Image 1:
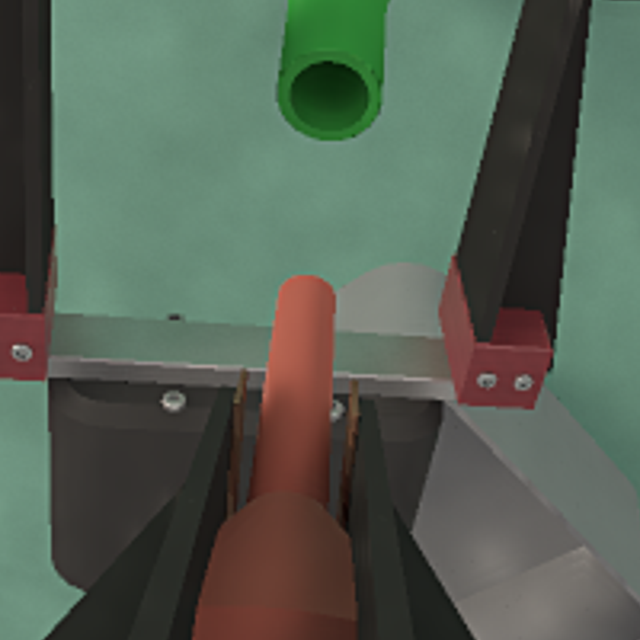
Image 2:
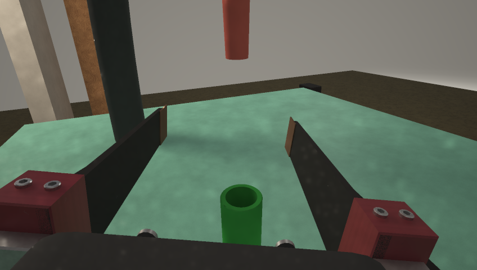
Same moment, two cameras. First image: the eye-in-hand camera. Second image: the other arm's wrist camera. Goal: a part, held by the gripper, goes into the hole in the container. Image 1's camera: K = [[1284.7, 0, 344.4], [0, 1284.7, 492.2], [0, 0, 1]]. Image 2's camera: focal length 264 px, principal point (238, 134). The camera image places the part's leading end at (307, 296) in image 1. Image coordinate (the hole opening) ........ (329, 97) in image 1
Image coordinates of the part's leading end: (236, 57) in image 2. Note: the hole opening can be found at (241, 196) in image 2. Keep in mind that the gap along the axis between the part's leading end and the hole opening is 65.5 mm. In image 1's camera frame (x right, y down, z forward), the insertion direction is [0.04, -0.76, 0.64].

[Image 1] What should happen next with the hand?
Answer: Move the part 5.8 mm farther from the camera. Then guide it straight in.
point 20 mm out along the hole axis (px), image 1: (323, 158)
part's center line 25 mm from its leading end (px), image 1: (296, 409)
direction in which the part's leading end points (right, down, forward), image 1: [0.04, -0.76, 0.64]
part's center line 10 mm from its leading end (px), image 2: (236, 31)
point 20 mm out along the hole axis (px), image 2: (240, 161)
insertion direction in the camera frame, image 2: [0.01, 0.90, 0.44]
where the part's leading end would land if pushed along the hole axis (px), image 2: (239, 189)
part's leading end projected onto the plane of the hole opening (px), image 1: (328, 70)
